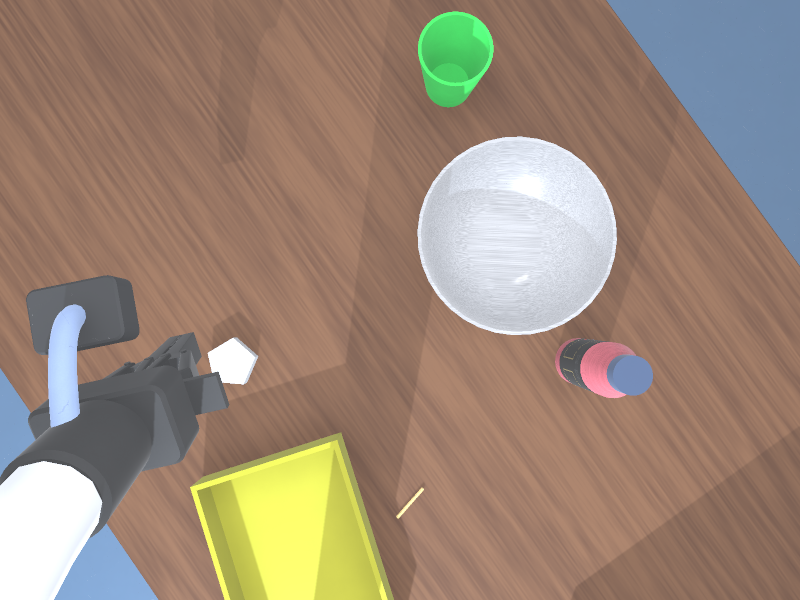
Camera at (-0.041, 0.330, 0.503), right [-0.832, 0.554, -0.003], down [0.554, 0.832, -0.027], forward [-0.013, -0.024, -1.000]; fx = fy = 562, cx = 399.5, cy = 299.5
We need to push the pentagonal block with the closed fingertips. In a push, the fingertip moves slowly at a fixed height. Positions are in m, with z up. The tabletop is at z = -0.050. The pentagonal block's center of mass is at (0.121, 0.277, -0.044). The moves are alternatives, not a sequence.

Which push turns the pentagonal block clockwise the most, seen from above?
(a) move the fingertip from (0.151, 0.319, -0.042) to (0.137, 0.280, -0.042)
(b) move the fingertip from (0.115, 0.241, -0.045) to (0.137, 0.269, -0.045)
(a)

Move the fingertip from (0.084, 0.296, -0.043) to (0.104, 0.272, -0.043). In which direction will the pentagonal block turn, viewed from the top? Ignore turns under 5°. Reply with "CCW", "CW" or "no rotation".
CCW

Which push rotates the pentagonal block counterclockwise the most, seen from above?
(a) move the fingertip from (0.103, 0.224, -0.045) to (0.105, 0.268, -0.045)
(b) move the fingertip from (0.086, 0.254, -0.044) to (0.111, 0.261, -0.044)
(b)

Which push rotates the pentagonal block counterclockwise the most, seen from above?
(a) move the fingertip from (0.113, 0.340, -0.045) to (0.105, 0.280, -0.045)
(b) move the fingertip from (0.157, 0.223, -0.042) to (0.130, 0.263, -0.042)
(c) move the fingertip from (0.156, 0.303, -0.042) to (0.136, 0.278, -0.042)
(a)
